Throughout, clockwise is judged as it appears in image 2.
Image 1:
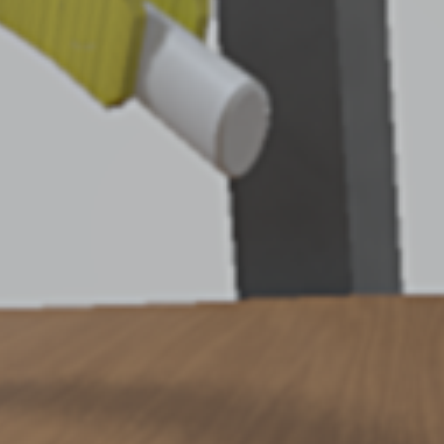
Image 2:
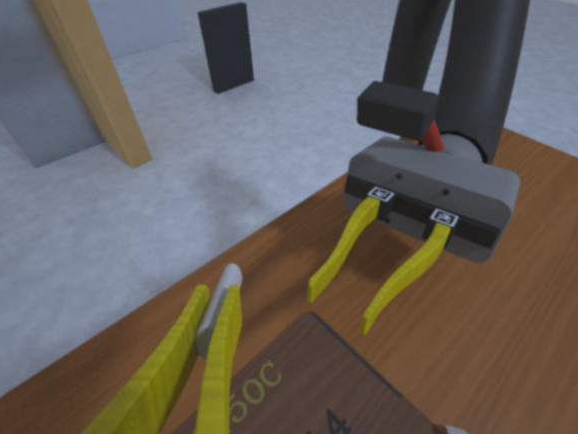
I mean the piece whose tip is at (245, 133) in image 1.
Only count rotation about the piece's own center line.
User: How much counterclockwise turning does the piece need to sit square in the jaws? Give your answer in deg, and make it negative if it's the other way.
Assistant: 4

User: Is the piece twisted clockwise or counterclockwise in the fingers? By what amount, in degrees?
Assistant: 4 degrees clockwise

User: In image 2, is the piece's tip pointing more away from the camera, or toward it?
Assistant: Away

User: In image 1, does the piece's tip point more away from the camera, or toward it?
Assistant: Toward
